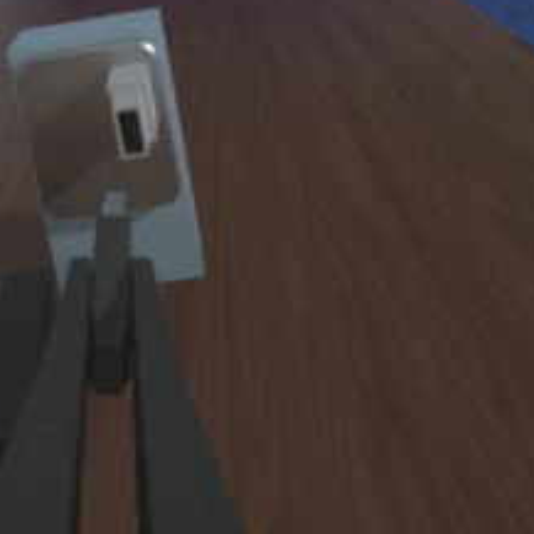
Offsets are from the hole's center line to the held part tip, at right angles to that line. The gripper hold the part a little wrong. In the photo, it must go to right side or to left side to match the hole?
Right side

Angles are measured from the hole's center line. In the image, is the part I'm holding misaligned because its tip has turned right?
No

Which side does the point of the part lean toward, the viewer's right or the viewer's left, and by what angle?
The viewer's left, 2°

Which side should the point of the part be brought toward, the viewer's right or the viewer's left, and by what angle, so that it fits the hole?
The viewer's right, 2°

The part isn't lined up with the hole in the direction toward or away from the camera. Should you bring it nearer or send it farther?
Nearer

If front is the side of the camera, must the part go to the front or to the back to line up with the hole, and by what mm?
To the front, 4 mm.

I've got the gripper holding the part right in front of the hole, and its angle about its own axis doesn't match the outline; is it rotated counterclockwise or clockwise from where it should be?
It's rotated 11° clockwise from where it should be.

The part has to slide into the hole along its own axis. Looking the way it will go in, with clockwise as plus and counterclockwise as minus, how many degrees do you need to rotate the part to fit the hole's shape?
-11°

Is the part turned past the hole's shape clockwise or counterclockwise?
clockwise
